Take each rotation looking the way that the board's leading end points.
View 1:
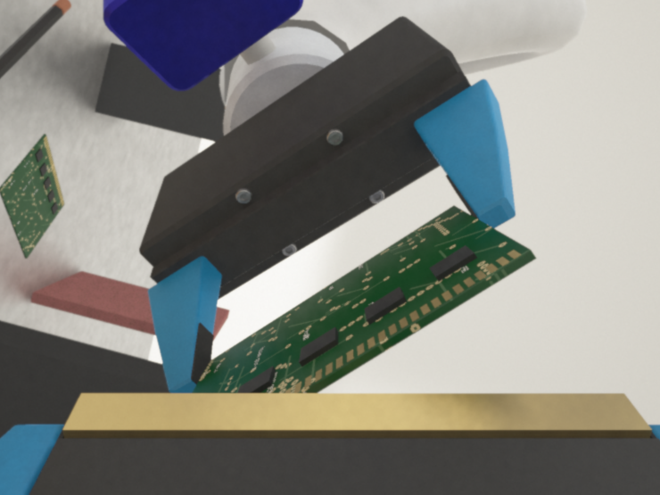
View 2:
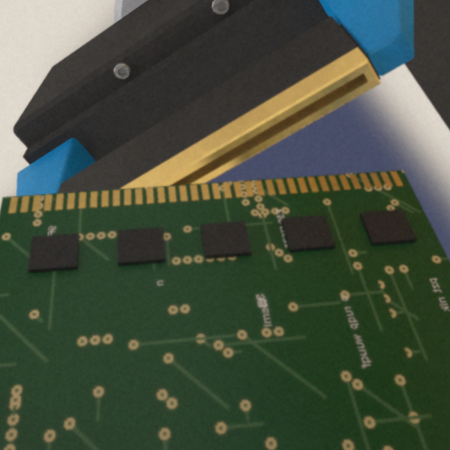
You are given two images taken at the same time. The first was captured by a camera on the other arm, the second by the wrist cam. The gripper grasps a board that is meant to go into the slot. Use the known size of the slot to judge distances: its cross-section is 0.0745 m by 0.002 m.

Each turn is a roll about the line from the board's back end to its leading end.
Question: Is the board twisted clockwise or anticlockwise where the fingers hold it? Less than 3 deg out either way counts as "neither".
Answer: neither
